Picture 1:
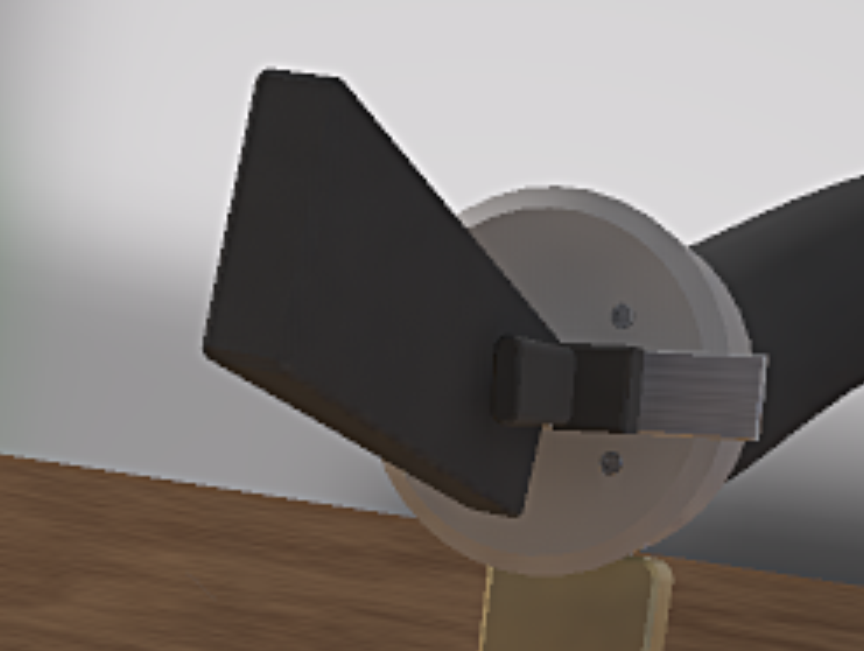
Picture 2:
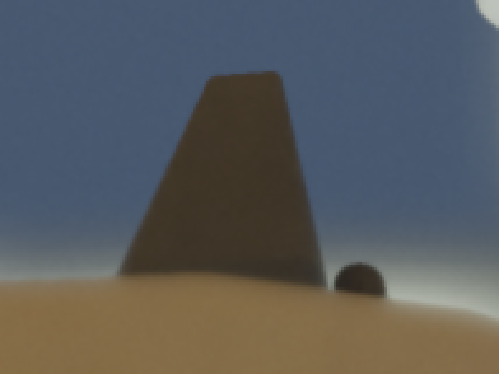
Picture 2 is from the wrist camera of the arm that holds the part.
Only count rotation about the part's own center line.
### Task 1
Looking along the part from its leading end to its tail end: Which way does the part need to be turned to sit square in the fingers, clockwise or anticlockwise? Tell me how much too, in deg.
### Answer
Anticlockwise, 7°
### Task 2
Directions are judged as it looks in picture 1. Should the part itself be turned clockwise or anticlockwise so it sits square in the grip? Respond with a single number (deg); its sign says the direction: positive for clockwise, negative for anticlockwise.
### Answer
-7
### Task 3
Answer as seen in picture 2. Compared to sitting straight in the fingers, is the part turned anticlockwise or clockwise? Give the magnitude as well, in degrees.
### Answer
Anticlockwise, 7°
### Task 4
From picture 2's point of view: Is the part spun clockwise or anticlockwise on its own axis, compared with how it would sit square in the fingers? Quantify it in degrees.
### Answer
Anticlockwise, 7°
